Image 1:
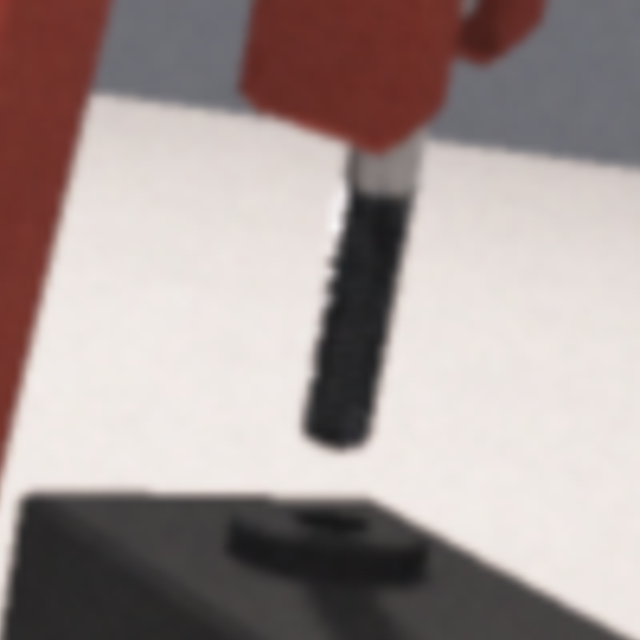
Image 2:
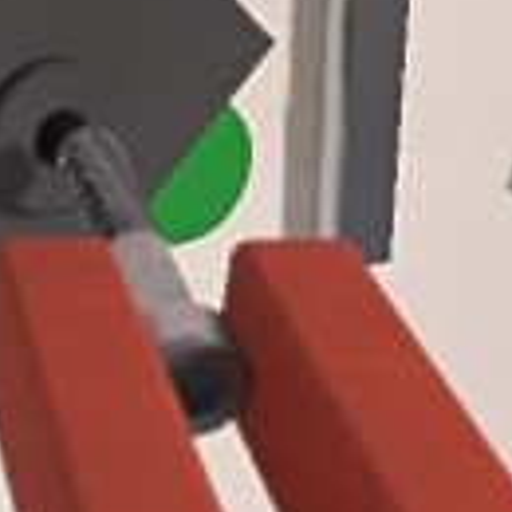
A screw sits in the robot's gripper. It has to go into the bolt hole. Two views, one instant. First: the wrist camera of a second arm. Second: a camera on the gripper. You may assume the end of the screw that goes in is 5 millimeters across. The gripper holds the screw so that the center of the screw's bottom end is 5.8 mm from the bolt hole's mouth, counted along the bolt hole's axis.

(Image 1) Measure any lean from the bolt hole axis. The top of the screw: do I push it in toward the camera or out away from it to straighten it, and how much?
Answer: Out away from the camera, 20.8 degrees
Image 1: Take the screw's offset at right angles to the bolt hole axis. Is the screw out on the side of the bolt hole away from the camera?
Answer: No
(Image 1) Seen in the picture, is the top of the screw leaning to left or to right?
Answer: right
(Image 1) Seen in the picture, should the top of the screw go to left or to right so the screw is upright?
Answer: left
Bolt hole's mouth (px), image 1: (331, 521)
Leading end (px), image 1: (335, 433)
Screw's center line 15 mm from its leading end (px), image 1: (371, 232)
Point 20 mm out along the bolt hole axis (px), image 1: (375, 218)
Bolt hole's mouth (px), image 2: (61, 140)
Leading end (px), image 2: (88, 153)
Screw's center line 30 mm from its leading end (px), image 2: (170, 338)
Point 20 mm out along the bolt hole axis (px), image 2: (195, 201)
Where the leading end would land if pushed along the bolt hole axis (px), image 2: (53, 137)
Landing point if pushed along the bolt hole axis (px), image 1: (322, 521)
